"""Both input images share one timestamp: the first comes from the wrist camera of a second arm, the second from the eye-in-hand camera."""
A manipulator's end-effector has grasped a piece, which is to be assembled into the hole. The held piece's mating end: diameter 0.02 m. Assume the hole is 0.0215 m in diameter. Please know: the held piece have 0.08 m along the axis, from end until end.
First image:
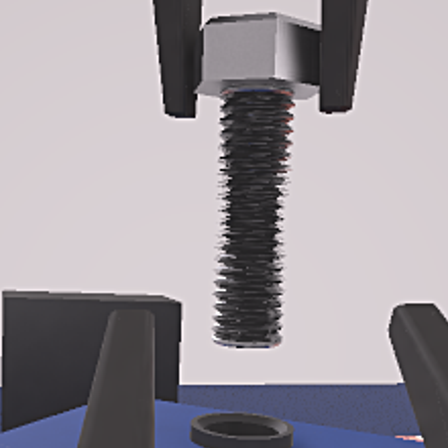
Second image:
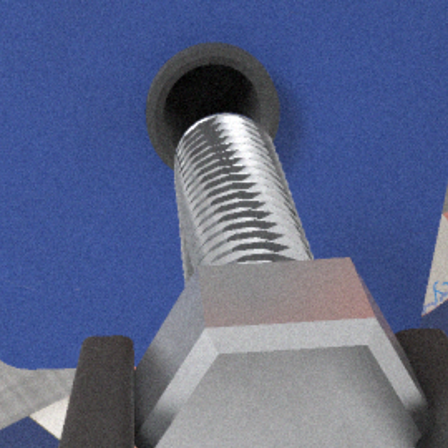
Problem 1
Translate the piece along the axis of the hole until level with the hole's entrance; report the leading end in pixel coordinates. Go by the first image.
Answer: (241, 425)

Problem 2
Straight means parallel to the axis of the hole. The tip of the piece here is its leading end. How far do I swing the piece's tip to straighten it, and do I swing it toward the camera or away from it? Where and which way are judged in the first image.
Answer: 3°, toward the camera

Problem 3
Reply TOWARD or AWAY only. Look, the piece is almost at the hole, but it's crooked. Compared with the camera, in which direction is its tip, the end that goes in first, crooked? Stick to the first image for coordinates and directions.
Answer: AWAY

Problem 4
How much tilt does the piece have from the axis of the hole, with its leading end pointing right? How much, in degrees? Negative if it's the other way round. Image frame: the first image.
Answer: 1

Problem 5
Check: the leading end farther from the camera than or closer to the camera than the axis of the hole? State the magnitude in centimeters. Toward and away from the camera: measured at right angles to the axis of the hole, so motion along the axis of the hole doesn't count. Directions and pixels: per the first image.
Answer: closer, 0.1 cm

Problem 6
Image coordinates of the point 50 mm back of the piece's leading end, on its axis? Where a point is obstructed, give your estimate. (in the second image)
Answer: (255, 301)

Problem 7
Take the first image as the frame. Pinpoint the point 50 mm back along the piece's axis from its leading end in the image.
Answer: (254, 154)

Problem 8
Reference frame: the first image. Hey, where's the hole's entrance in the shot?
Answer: (241, 424)

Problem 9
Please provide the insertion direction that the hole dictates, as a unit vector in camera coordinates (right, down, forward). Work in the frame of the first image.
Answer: [-0.05, 0.99, 0.14]

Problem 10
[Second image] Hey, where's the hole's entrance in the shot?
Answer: (213, 117)

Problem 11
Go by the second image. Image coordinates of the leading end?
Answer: (223, 160)

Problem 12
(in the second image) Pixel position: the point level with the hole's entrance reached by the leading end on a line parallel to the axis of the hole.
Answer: (213, 122)

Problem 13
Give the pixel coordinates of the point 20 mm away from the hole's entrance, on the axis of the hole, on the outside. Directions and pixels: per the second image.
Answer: (221, 150)

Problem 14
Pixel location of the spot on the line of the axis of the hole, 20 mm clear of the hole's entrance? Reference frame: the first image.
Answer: (246, 354)

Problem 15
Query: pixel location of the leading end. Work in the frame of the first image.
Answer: (246, 342)

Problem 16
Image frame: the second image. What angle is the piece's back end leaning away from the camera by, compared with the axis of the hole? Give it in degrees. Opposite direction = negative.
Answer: 3

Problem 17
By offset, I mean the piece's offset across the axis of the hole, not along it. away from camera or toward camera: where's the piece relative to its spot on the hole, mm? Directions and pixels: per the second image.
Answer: away from camera, 1 mm
